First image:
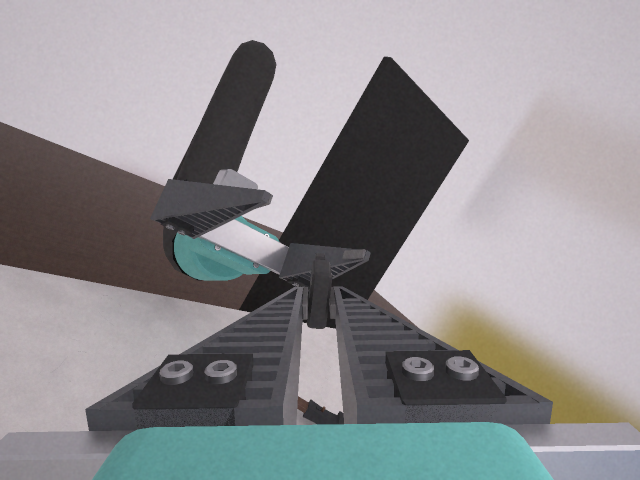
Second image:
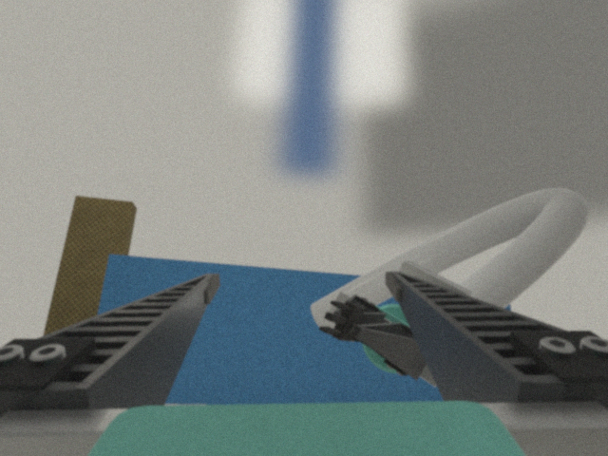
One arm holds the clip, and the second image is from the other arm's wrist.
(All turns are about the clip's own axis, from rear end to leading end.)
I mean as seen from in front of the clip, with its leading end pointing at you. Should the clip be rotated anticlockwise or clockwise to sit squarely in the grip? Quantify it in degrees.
7° clockwise

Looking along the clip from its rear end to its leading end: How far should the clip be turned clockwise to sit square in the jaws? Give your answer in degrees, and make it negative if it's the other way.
-7

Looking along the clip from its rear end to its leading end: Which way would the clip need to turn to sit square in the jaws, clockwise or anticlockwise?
anticlockwise

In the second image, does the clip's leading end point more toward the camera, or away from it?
toward

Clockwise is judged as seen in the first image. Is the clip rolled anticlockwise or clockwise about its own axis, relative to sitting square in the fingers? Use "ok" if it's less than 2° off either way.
clockwise
